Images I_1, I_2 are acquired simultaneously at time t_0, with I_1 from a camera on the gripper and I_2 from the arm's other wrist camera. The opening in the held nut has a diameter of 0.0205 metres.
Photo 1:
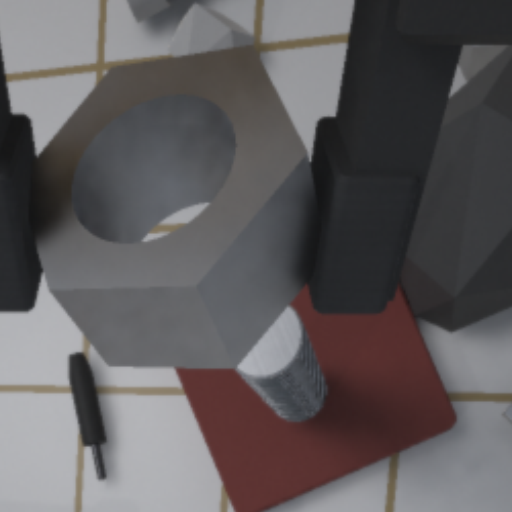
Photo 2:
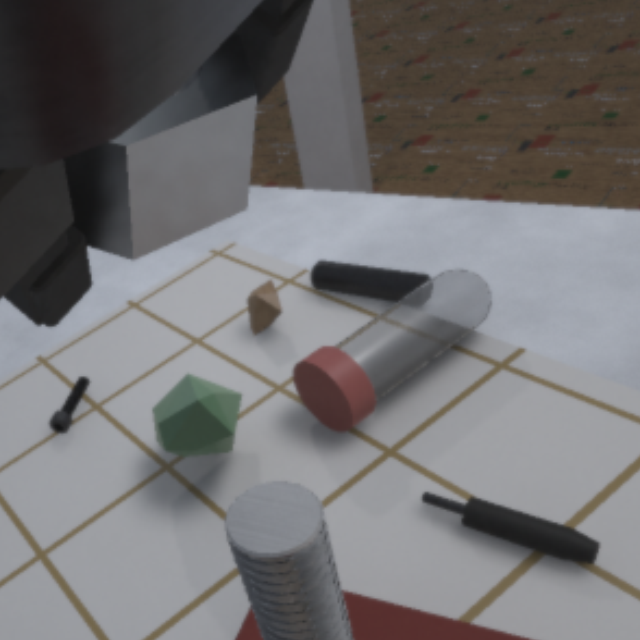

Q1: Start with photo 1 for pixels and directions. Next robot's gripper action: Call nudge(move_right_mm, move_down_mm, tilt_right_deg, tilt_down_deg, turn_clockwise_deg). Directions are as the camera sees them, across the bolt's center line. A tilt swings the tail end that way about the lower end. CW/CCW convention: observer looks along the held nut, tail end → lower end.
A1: nudge(-2.2, -8.1, 4, 19, 0)
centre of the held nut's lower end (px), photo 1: [194, 265]
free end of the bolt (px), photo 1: [262, 337]
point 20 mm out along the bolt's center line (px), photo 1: [247, 312]
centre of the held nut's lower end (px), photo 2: [129, 179]
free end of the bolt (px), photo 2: [272, 515]
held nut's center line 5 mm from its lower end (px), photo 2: [127, 149]
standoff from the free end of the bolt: 70.8 mm
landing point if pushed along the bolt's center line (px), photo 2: [236, 503]
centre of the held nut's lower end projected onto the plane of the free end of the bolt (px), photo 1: [271, 371]
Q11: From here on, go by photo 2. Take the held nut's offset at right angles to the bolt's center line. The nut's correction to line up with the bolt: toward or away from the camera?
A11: Toward
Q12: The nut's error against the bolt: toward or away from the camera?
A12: Away
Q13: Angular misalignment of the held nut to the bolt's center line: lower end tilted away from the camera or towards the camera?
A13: away
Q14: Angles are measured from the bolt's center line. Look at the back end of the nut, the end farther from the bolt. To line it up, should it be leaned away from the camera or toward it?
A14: Away
